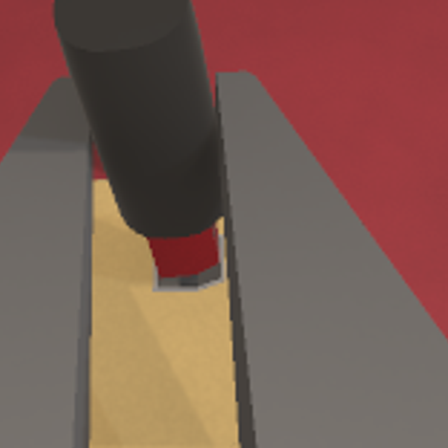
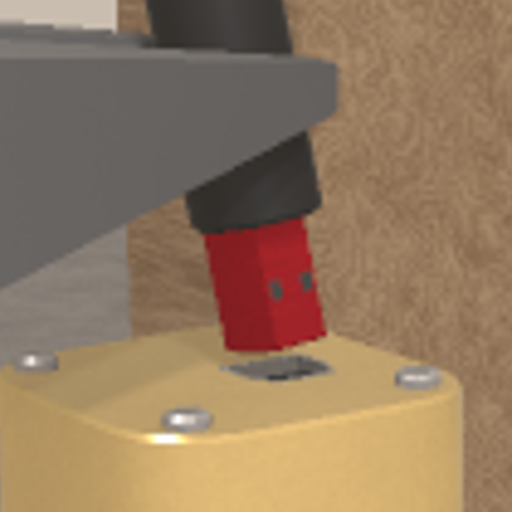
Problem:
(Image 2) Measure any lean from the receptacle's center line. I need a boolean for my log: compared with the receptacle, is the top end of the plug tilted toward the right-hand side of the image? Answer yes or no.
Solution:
no
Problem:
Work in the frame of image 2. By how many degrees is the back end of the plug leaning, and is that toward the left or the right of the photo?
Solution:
9°, toward the left.
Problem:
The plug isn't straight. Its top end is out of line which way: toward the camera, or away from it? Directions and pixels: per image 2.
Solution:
away
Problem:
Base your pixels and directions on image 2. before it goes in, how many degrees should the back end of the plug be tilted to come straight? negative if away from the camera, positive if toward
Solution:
+4°
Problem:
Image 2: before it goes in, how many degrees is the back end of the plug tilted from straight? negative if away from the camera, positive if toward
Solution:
-4°
